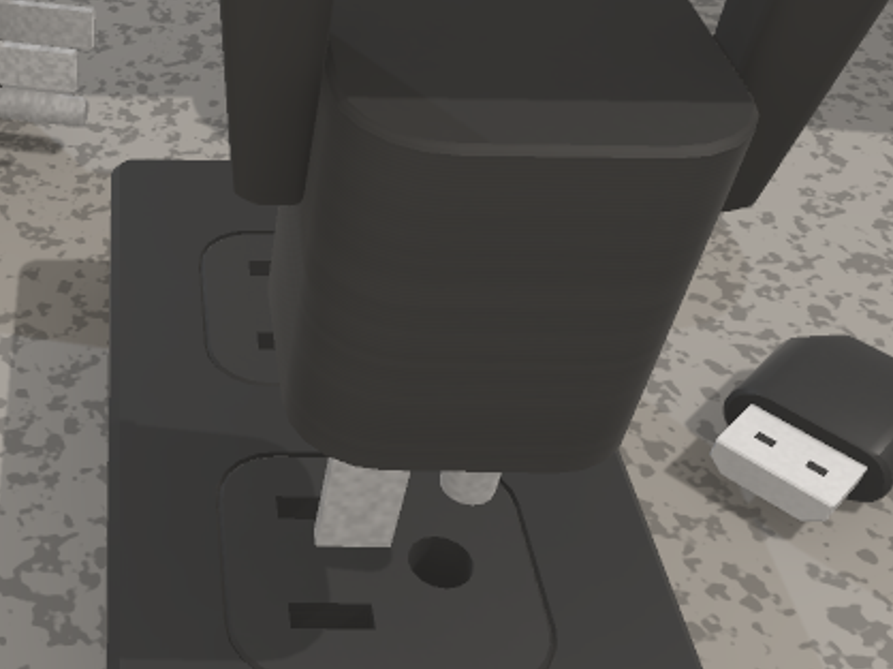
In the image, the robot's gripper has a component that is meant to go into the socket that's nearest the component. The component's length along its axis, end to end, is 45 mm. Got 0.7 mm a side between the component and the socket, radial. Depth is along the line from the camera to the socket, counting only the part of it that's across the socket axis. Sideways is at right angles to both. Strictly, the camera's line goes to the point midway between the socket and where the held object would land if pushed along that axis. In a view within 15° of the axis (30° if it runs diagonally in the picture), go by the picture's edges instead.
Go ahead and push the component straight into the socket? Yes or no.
Yes. It's lined up and straight, so slide it straight in.

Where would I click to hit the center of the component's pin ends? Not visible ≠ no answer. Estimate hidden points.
(399, 486)

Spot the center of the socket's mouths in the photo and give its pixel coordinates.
(378, 560)

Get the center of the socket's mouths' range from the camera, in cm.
12.5 cm

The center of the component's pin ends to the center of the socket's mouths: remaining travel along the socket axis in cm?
1.02 cm

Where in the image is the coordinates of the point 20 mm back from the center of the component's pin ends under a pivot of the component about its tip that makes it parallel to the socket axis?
(443, 317)

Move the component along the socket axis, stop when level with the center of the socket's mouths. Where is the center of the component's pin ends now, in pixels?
(381, 558)
